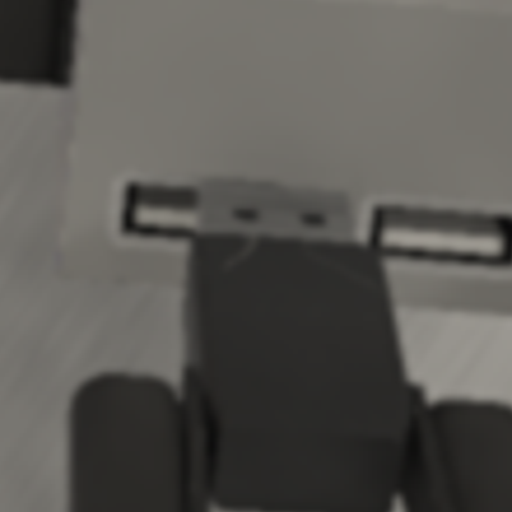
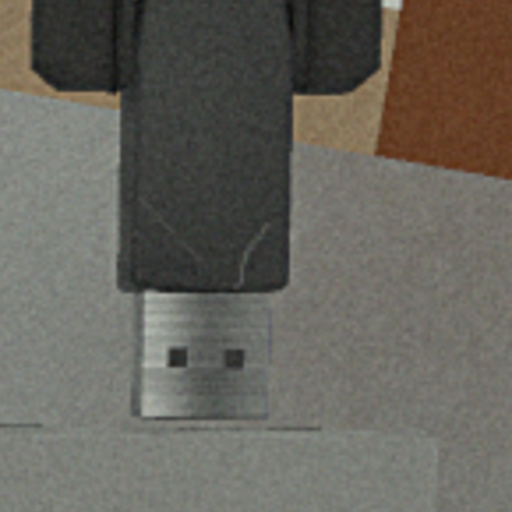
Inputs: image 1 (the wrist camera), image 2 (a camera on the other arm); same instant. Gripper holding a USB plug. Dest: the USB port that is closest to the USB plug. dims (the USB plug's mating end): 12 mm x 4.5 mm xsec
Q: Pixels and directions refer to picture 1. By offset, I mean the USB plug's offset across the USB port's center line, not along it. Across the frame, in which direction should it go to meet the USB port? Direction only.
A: left
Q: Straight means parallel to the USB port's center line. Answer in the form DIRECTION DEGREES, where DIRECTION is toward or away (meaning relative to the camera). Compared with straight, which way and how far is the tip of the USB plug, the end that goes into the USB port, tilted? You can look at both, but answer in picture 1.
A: toward 2
